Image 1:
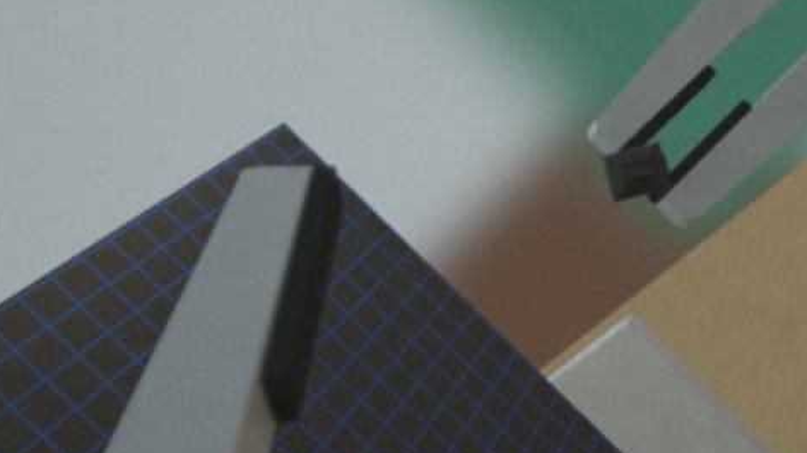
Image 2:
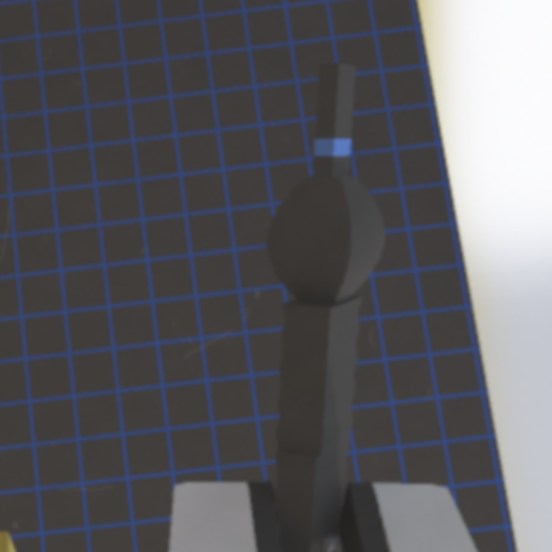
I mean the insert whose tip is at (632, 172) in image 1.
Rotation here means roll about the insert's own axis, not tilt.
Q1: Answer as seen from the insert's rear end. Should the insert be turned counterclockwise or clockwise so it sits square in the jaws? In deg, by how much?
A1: 31° clockwise

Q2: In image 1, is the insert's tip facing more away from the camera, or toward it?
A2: Toward

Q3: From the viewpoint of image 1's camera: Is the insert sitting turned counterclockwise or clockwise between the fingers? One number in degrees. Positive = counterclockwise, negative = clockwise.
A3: -31

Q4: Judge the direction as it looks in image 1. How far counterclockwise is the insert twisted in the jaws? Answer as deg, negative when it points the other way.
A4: -31
